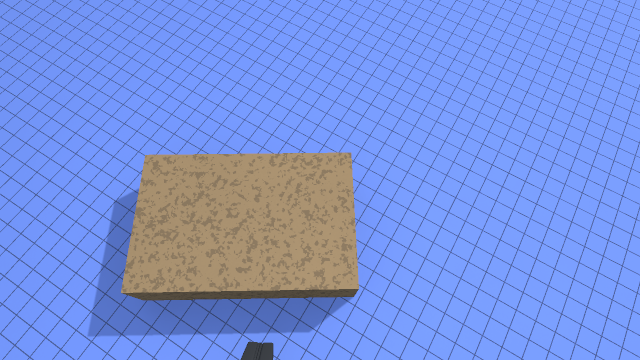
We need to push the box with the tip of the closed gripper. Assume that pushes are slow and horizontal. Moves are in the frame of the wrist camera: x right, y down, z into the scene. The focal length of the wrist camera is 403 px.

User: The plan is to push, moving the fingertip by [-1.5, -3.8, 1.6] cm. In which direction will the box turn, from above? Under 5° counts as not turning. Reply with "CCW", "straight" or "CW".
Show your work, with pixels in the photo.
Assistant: The push goes from [260, 354] to [233, 254].
In the photo, it goes mostly up.
The center of mass is at [248, 225].
The push's line passes left of the center of mass.
Pushing up, left of the center of mass, turns it clockwise.
Answer: CW

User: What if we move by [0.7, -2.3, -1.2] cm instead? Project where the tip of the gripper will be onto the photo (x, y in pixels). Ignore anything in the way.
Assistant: [273, 306]

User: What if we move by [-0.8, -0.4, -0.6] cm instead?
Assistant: [237, 350]
